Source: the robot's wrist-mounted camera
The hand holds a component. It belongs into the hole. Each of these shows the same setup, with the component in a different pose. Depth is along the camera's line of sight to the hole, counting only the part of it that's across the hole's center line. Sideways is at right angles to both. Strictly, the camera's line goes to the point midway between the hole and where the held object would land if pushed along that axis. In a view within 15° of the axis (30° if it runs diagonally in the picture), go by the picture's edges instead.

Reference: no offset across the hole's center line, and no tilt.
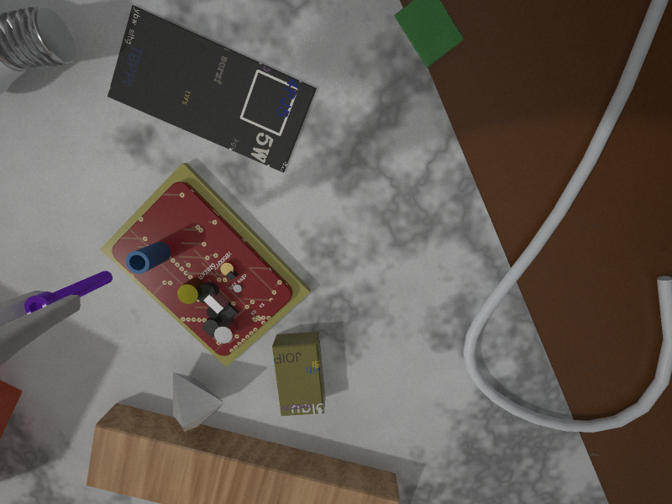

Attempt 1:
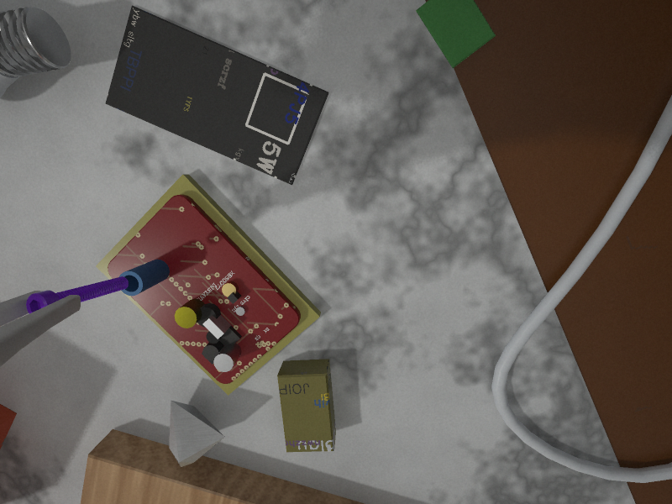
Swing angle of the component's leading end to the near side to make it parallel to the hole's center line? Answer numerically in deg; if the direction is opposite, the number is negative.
-7
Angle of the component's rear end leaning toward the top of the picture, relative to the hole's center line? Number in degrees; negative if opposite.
7
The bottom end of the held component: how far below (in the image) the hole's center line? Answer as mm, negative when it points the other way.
-1.1
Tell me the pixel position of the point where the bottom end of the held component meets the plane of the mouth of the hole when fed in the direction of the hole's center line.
[134, 277]
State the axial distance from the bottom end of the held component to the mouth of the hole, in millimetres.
5.4 mm

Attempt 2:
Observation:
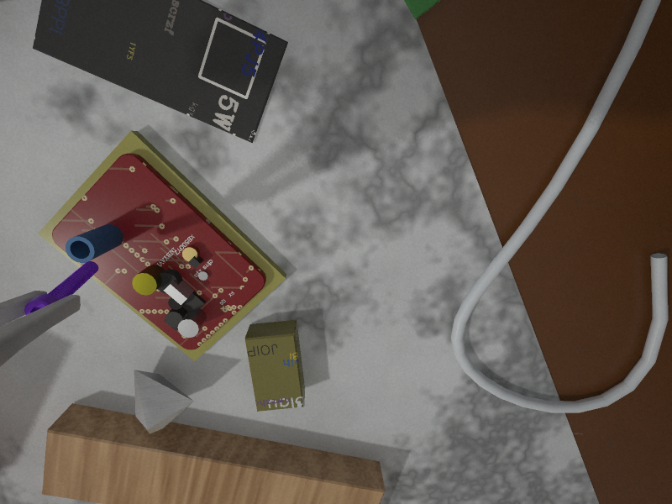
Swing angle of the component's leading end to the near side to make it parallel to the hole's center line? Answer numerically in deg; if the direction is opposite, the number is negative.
2
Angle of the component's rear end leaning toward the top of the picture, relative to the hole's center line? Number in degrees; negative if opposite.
-7
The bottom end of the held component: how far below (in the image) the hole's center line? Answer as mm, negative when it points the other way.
5.8
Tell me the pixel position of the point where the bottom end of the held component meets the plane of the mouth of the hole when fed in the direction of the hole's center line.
[92, 266]
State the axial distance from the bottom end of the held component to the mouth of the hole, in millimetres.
0.4 mm
